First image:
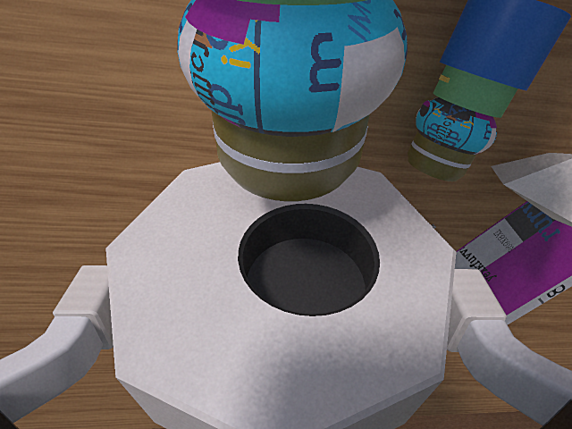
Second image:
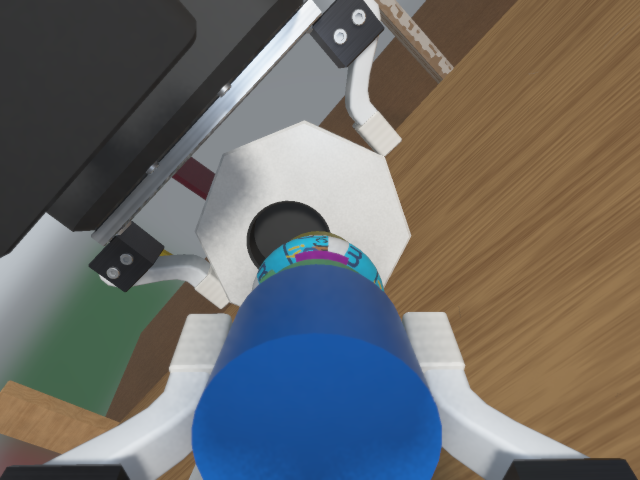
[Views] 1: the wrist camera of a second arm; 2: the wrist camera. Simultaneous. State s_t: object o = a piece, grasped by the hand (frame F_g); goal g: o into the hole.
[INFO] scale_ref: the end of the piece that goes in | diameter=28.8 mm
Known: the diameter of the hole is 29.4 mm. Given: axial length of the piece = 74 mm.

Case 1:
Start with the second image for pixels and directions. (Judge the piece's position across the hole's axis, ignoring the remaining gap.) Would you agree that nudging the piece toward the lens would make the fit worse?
No
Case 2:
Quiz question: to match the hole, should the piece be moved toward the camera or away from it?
Toward it
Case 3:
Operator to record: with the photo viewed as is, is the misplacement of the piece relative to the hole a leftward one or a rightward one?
Rightward
